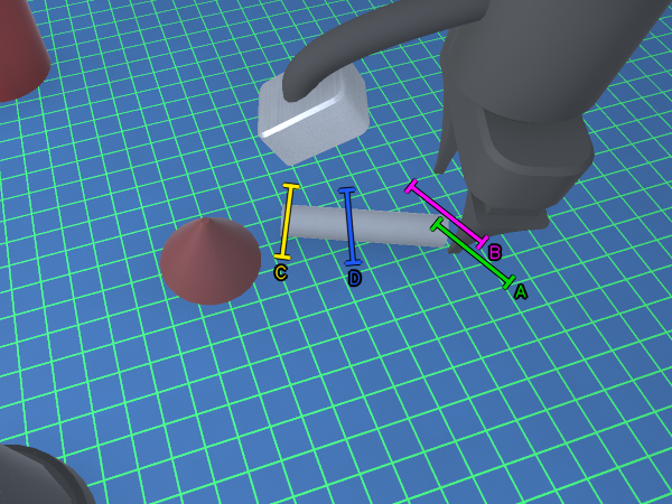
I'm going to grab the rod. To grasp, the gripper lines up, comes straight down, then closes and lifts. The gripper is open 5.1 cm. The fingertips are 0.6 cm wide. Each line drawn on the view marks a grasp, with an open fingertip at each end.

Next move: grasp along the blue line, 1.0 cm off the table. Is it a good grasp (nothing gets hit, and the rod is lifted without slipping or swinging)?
Yes
